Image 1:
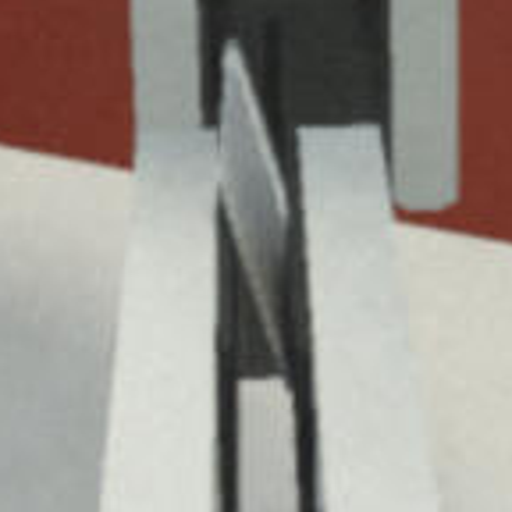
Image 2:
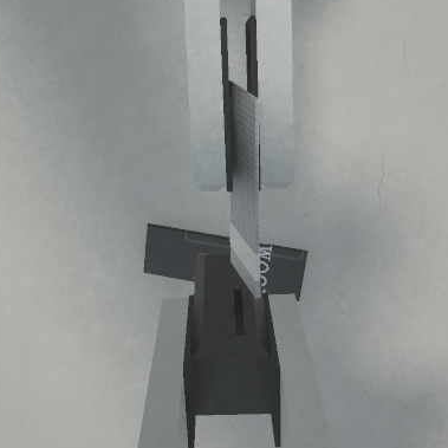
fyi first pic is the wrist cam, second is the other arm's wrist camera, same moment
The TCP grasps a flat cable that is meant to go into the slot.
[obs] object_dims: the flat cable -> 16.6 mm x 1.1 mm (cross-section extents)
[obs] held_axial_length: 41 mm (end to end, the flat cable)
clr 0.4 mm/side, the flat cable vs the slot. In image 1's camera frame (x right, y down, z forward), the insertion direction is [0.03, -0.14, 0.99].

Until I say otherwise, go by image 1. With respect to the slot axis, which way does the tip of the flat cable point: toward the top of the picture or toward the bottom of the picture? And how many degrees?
Up, 1.8 degrees
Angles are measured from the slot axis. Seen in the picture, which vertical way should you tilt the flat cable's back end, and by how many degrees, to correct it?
Up, 1.8°
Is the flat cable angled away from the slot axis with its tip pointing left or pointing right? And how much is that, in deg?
Right, 0.7 degrees
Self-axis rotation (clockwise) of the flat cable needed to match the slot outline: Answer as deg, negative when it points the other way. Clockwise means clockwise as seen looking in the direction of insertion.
15.9
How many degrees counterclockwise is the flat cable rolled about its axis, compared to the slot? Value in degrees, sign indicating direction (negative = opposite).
15.9
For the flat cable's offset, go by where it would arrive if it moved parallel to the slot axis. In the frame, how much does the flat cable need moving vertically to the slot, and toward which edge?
1.1 mm, toward the bottom edge
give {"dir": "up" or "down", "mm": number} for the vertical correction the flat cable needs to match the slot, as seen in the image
{"dir": "down", "mm": 1.1}
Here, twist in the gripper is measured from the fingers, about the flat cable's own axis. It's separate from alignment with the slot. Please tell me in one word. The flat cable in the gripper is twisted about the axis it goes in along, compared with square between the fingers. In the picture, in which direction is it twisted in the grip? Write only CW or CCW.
CCW
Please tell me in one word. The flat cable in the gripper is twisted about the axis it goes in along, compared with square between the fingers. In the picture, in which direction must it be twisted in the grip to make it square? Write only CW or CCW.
CW
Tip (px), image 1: (259, 124)
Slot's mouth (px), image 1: (273, 112)
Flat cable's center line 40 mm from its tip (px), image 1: (256, 283)
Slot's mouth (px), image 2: (238, 310)
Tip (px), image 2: (244, 278)
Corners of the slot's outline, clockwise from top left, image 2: (233, 289), (241, 288), (244, 333), (235, 334)
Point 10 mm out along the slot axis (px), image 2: (237, 270)
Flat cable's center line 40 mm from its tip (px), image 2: (242, 92)
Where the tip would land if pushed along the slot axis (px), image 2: (245, 312)
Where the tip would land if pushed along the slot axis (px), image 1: (258, 101)
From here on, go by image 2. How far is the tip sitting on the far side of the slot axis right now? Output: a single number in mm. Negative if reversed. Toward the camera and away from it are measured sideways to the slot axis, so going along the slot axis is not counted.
-1.1
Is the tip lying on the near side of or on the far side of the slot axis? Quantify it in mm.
Near side, 1.1 mm
